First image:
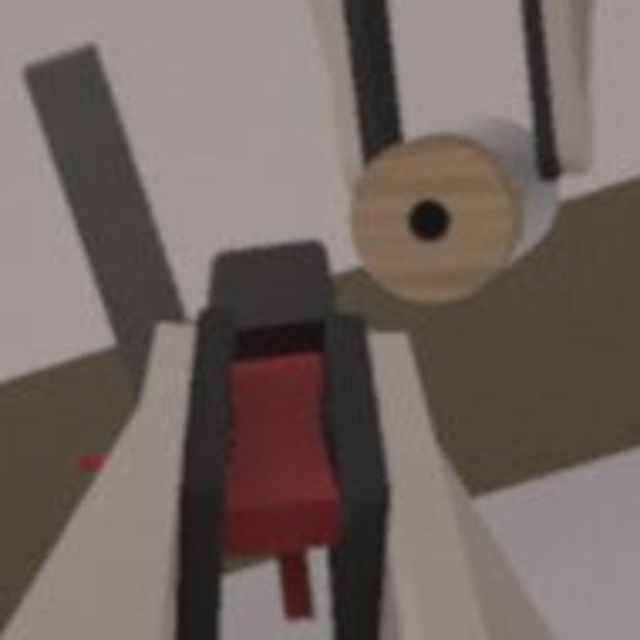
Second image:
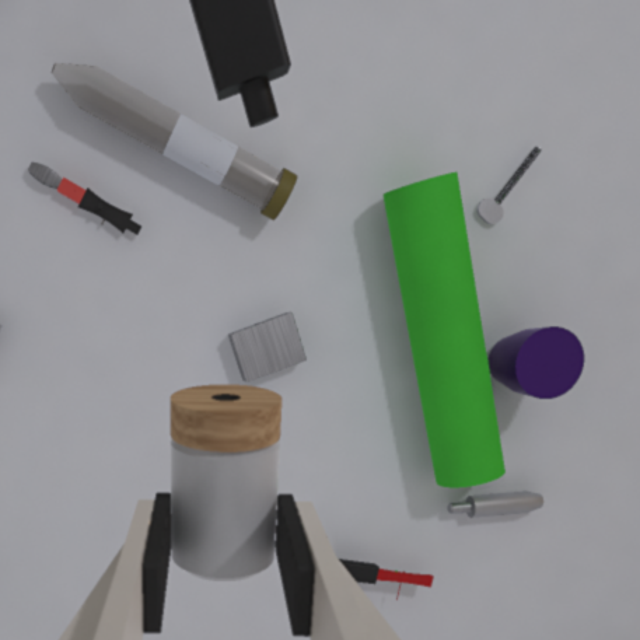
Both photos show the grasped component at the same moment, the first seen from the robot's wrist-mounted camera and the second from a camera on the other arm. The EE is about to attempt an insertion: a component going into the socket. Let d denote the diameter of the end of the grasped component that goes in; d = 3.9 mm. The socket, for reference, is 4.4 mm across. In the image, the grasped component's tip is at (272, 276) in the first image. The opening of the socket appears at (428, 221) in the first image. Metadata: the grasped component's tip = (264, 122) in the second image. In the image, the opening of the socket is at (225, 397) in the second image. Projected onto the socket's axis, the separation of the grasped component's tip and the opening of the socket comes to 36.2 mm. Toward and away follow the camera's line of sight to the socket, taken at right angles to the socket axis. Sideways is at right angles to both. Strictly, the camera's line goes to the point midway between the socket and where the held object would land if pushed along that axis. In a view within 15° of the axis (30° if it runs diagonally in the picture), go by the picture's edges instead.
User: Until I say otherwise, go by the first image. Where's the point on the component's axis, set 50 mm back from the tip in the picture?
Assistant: (279, 454)

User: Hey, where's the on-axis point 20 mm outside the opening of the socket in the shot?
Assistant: (374, 251)

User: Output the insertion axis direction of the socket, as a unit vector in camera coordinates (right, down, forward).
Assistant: [0.39, -0.22, 0.90]

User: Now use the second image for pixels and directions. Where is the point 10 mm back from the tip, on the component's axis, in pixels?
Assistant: (241, 38)

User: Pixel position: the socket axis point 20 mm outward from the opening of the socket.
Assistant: (229, 254)

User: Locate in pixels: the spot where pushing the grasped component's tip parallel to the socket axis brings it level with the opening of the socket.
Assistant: (254, 398)

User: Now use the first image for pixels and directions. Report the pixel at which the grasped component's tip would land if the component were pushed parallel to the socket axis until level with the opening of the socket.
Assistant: (388, 218)

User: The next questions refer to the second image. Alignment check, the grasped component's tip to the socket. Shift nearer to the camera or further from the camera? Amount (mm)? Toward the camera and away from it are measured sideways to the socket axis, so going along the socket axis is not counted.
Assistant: Further, 0.5 mm

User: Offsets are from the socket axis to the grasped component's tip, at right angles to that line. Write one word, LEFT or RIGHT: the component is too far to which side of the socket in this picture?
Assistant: RIGHT

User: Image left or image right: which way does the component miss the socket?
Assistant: Image right

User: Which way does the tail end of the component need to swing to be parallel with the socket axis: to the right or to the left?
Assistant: Right

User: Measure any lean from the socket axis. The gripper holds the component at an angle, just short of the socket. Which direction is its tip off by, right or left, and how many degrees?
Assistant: Right, 19 degrees

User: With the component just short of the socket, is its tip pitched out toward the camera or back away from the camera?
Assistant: Out toward the camera

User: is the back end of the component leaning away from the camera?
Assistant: yes

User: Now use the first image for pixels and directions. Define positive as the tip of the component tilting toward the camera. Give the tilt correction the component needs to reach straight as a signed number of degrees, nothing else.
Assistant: 16

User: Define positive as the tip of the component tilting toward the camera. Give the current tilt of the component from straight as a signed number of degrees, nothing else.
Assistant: -16
